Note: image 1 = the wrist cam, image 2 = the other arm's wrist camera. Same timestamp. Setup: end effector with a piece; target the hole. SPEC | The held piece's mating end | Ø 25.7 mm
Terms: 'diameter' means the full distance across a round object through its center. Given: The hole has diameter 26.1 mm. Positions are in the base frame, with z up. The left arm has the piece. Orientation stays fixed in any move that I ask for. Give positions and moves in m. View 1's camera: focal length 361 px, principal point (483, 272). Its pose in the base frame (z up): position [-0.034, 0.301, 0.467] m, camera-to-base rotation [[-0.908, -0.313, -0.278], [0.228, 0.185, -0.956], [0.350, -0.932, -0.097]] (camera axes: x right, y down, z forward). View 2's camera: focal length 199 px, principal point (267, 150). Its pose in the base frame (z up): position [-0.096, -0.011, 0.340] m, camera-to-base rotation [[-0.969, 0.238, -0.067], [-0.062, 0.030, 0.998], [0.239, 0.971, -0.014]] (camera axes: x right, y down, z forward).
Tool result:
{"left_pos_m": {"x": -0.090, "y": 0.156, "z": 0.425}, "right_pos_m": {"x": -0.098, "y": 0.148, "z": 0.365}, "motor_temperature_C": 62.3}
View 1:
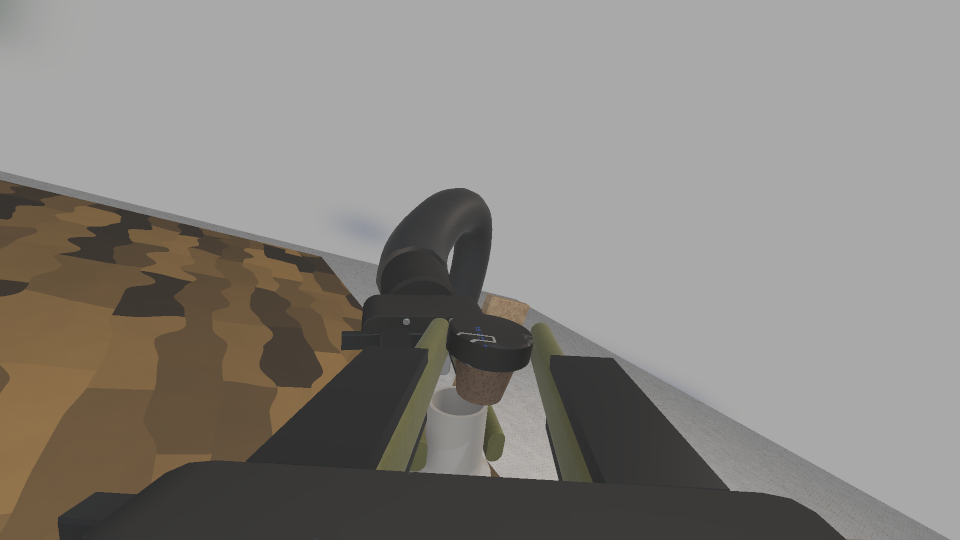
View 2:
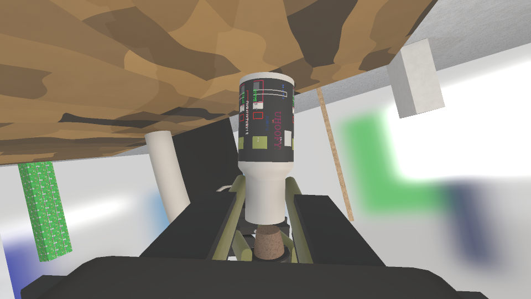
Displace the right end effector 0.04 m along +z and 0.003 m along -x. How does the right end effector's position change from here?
{"x": -0.003, "y": 0.000, "z": 0.040}
